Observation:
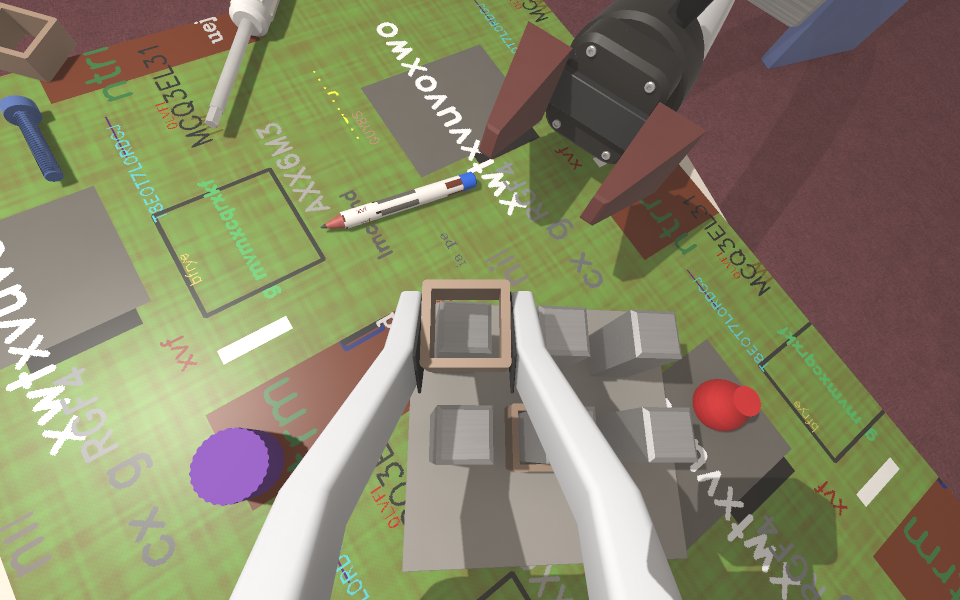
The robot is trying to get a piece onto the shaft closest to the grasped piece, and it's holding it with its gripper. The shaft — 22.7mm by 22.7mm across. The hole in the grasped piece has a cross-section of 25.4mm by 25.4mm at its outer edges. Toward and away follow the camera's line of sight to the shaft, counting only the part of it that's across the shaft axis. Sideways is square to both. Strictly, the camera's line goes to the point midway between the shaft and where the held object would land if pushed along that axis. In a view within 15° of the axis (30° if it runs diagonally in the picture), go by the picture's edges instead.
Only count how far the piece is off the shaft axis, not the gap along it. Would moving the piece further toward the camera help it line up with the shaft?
No
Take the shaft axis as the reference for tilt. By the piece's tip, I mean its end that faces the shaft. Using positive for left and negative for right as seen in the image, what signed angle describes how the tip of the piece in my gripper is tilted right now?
-6.3°
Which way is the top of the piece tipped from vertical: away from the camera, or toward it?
toward
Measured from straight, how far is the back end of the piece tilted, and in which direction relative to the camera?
8.2°, toward the camera
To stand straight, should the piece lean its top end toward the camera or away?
away
